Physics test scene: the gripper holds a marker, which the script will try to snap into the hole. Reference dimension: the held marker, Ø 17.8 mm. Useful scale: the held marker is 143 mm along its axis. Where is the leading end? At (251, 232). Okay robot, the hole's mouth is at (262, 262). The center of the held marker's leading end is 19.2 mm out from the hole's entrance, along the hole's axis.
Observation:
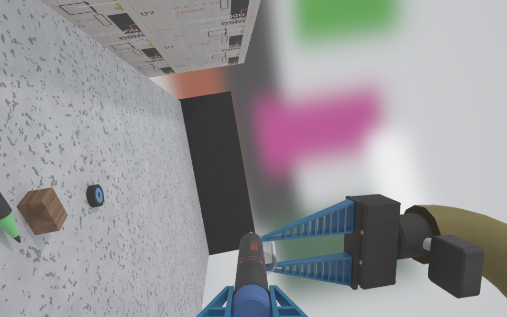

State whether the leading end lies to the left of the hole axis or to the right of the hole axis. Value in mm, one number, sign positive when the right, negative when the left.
-11.8
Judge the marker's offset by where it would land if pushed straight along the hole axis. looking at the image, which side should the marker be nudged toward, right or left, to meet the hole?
right
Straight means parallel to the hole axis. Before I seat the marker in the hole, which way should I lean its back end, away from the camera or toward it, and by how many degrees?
Away from the camera, by 7.8 degrees.
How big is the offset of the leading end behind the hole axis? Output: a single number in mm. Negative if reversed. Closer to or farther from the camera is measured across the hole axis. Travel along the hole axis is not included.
-38.3
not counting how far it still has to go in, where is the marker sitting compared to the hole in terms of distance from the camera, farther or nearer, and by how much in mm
nearer, 38.3 mm
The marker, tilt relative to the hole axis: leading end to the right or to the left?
Left
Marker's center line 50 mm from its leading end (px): (251, 250)
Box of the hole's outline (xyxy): [251, 251, 274, 273]
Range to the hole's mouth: 31.9 cm
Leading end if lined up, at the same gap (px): (262, 272)
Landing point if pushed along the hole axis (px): (251, 224)
